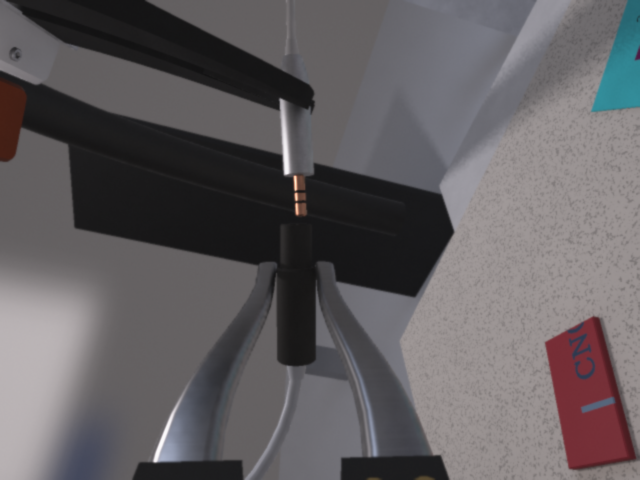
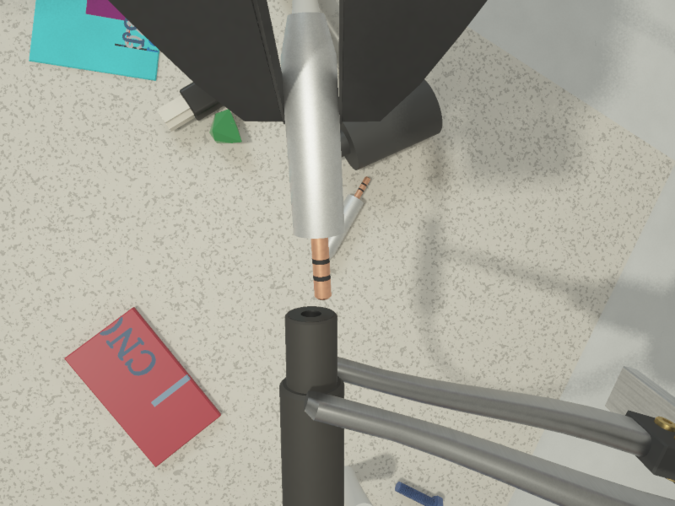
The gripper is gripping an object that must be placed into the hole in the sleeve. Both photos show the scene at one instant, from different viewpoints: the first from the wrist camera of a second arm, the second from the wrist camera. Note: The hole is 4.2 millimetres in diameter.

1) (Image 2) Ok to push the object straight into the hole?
No. Swing the object's tail end 2.9 deg to the right and 3.0 deg further from the camera, pivoting on its tip. Move the object 2.5 mm to the left and 1.9 mm nearer to the camera. Then guide it straight in.
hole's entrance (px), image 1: [295, 224]
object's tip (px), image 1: [301, 216]
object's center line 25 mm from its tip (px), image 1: [297, 142]
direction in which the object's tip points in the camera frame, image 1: [0.06, 1.00, 0.01]
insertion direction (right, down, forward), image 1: [0.00, 1.00, 0.06]
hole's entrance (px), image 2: [311, 313]
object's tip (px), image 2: [323, 298]
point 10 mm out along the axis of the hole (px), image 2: [310, 266]
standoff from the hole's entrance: 2.7 mm
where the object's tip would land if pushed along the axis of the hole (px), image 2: [323, 310]
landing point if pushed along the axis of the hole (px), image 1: [301, 224]
